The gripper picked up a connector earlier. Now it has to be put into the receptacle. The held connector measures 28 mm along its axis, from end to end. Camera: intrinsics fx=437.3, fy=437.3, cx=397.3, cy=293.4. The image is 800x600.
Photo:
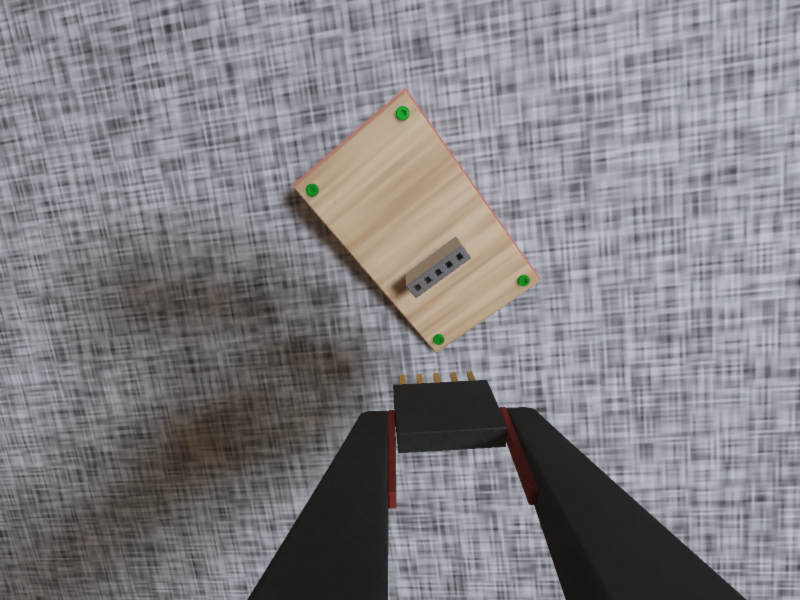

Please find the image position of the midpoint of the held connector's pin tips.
(435, 375)
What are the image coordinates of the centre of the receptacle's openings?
(438, 272)
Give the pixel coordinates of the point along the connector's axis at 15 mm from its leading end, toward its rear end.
(443, 406)
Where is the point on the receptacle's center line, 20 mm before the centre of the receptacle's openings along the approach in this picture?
(444, 290)
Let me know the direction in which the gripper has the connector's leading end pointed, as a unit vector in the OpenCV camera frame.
[-0.06, -0.38, 0.92]
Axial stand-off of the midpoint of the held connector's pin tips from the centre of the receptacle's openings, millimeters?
49 mm
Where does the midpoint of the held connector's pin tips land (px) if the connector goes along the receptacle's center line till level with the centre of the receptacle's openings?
(424, 310)
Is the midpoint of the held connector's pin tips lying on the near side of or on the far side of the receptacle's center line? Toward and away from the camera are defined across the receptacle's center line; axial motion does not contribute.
Far side
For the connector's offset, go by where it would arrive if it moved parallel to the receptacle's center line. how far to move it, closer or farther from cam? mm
closer, 14 mm
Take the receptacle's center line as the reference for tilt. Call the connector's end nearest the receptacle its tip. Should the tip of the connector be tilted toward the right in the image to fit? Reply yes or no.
yes
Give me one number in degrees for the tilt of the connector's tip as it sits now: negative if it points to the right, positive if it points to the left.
+2°
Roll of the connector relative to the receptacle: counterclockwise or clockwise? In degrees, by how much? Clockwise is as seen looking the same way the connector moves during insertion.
37° clockwise
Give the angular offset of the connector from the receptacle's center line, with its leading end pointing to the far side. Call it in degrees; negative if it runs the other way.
-2
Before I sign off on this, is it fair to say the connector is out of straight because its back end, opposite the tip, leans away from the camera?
Yes
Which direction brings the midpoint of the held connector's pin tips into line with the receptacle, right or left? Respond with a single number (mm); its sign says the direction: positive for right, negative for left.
+9
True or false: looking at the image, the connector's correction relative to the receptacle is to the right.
True
